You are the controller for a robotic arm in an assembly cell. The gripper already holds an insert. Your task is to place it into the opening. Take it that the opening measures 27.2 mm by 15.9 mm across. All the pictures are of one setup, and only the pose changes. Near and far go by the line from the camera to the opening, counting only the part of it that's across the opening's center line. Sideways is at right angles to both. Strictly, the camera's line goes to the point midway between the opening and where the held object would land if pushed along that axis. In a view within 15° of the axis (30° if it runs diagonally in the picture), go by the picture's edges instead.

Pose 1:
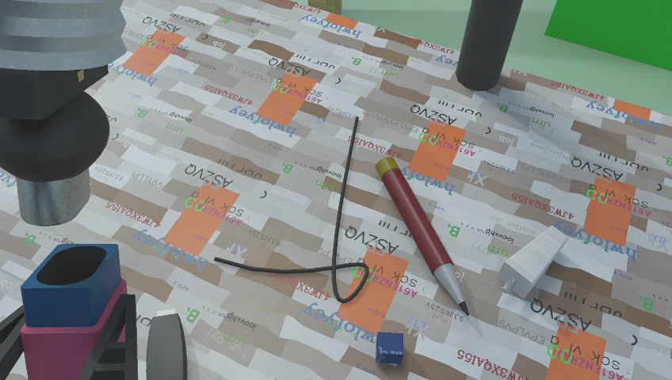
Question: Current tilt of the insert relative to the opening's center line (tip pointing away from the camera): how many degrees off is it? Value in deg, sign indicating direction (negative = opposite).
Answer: 5.3
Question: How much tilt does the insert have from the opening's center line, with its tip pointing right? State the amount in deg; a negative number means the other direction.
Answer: -1.8
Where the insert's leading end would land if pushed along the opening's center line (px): (64, 264)

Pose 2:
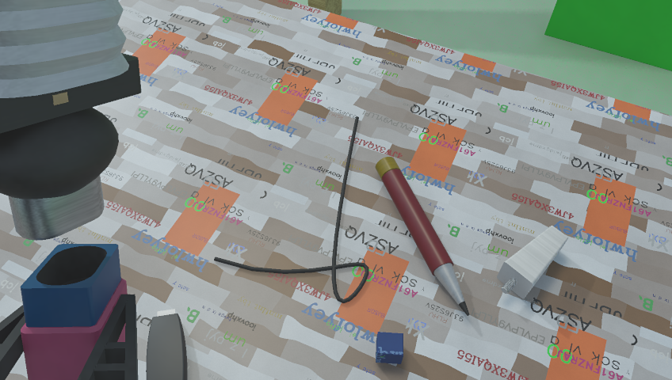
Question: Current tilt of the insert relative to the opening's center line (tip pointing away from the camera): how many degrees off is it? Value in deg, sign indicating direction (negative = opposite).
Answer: 7.9
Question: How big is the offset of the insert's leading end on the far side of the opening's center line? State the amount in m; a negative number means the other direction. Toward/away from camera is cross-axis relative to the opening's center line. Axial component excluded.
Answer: 0.003
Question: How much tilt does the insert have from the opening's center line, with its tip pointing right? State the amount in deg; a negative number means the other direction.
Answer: 2.5
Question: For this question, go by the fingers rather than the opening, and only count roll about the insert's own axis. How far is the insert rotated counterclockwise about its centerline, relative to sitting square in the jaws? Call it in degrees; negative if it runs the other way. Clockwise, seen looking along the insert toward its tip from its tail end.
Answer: -6.1
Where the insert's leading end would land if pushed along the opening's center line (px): (67, 261)

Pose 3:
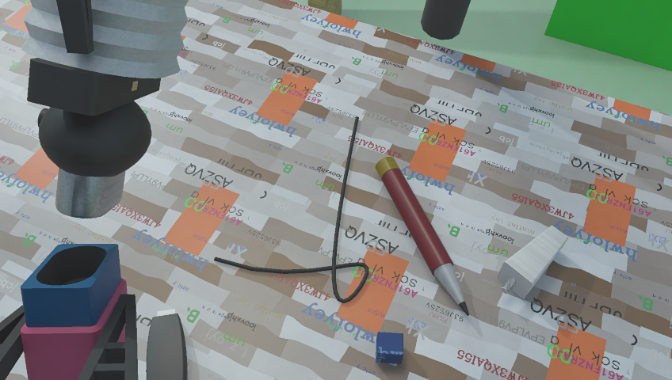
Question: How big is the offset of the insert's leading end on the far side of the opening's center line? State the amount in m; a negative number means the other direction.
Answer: 0.009
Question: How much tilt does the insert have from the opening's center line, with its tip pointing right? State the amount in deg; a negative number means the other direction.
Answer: -10.7
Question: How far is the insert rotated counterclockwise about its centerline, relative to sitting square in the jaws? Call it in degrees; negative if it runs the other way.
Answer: -7.6
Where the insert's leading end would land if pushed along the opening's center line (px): (94, 249)

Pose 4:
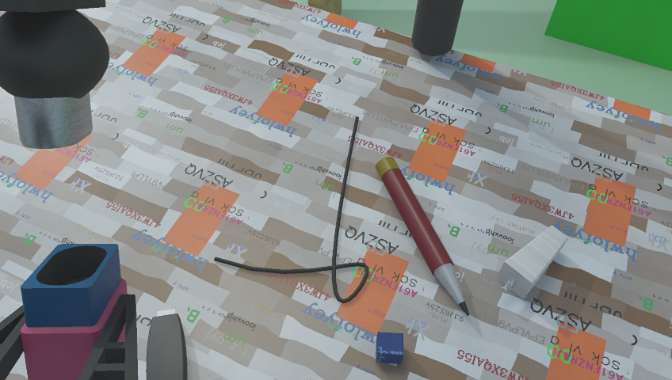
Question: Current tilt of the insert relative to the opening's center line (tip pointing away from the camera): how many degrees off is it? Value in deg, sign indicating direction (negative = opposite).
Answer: 0.0
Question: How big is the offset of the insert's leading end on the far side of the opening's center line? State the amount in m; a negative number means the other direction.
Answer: 0.000
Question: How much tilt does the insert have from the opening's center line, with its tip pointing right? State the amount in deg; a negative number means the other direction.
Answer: 0.0
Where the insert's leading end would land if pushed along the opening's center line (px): (73, 264)

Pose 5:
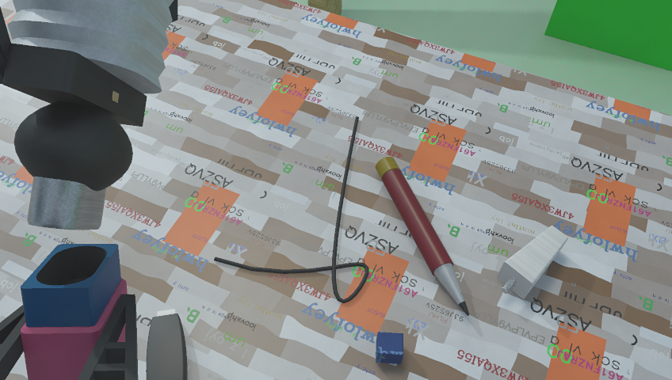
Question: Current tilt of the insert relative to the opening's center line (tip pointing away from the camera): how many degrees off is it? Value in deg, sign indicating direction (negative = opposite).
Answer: -16.7
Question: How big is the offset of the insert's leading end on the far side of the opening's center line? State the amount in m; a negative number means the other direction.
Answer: -0.002
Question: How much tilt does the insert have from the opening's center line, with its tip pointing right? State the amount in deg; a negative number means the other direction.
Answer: -13.9
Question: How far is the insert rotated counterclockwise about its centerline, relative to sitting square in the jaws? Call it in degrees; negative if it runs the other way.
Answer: 25.4
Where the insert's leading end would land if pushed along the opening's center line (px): (70, 267)

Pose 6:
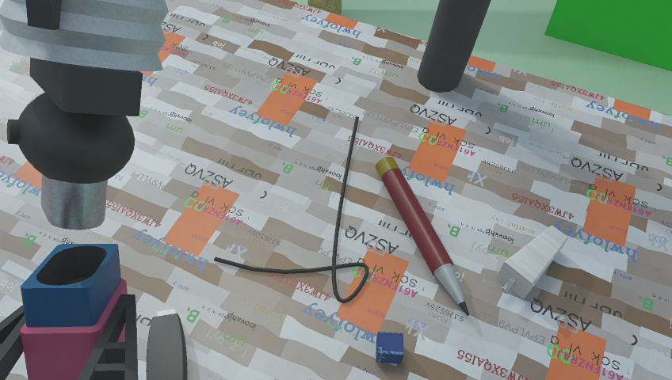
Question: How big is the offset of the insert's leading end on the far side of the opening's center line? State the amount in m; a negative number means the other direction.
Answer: -0.004
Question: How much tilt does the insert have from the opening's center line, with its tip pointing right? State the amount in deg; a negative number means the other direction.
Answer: -8.4
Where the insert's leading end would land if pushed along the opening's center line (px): (78, 269)

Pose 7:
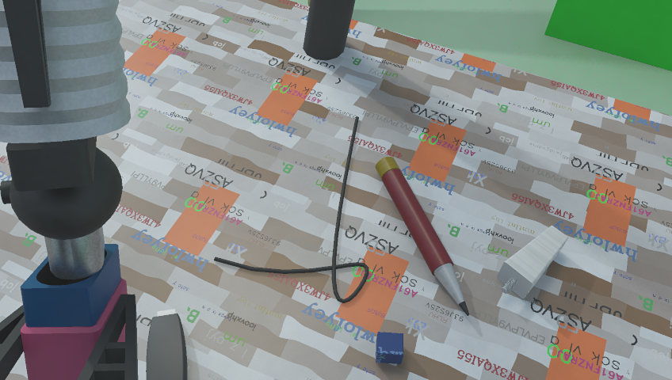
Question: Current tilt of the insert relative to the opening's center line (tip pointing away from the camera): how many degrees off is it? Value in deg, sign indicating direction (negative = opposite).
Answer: 5.4
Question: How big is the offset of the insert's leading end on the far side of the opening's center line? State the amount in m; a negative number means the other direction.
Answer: 0.001
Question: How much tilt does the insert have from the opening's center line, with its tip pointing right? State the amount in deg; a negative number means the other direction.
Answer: 2.0
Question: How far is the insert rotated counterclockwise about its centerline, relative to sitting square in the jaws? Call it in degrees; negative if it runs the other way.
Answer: -0.1
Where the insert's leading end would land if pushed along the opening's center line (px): (79, 261)

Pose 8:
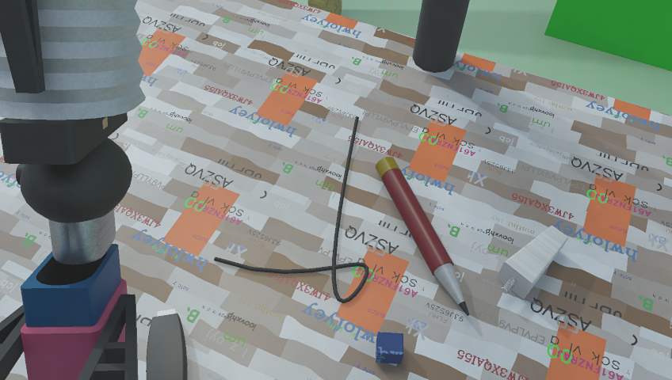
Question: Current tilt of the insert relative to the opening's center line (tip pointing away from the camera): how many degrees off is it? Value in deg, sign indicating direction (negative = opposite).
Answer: 0.4
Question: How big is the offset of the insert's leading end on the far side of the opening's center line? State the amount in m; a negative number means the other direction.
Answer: 0.006
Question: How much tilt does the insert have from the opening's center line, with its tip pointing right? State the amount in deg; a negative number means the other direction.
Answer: -0.2
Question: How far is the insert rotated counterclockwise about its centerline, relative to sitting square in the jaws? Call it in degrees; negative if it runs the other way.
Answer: 0.0
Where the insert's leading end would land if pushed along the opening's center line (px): (87, 254)
